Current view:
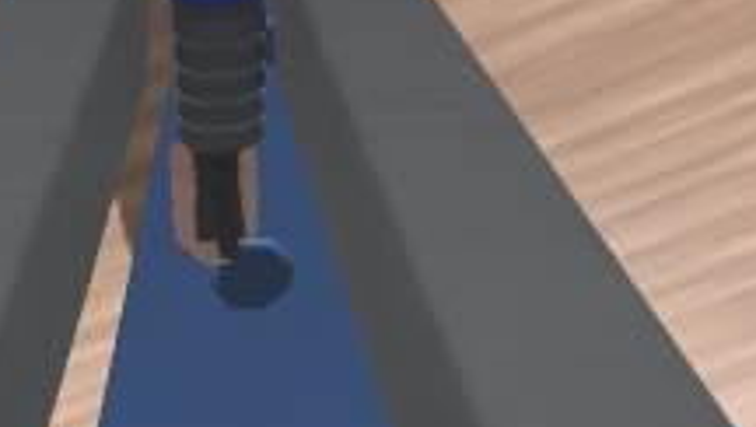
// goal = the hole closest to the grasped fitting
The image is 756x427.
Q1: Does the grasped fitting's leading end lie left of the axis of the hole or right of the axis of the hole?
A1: Left

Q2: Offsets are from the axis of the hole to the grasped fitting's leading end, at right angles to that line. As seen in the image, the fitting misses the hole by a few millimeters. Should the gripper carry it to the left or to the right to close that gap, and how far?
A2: To the right, 3 mm

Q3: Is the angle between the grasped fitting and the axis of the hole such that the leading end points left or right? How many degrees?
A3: 8.1 deg left

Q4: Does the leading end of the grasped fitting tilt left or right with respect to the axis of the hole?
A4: Left

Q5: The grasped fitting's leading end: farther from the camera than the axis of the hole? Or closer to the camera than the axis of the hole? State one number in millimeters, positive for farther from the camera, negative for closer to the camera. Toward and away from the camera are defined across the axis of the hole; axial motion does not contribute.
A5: -2
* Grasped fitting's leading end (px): (214, 247)
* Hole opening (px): (251, 272)
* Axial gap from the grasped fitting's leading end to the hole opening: 9 mm
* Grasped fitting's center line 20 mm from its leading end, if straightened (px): (184, 127)
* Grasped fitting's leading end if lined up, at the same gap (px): (241, 228)
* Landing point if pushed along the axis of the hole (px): (226, 291)
